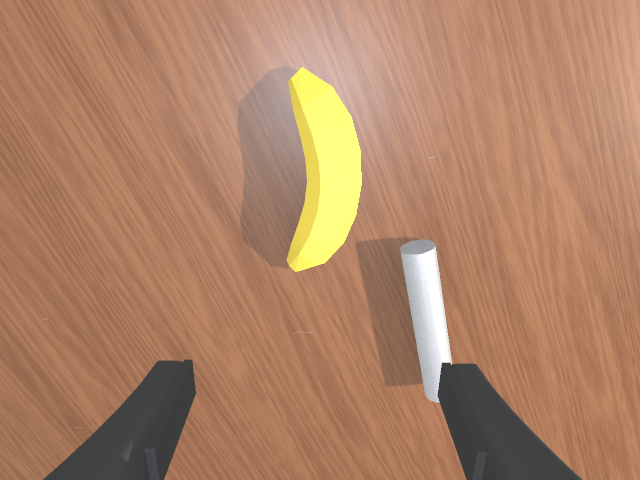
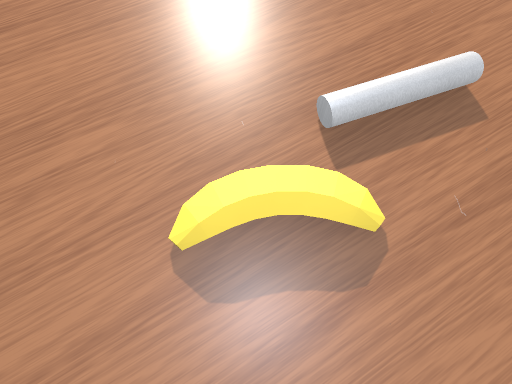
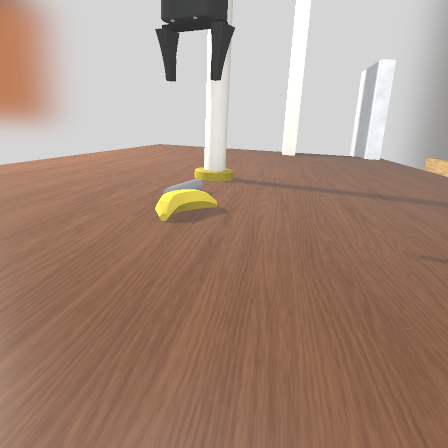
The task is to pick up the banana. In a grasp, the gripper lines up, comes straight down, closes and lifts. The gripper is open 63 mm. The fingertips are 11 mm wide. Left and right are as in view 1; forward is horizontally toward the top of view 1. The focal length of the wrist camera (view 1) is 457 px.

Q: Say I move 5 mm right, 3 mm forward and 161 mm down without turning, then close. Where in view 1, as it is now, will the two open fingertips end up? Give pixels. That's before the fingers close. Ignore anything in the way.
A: (274, 192) and (382, 194)

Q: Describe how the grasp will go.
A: It's held firmly, and lifts cleanly.

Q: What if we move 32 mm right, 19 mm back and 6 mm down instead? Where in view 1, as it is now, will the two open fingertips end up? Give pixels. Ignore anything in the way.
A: (318, 417) and (538, 420)

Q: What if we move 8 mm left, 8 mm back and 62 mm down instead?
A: (217, 290) and (379, 292)

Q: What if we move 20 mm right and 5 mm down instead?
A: (272, 363) and (507, 365)

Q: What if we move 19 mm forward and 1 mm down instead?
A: (187, 310) and (446, 313)

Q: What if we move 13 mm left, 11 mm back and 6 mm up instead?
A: (144, 425) and (391, 428)

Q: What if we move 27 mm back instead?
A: (204, 456) and (429, 458)

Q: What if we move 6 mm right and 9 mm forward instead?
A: (216, 347) and (467, 350)

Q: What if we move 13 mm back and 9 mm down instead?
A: (206, 393) and (427, 395)
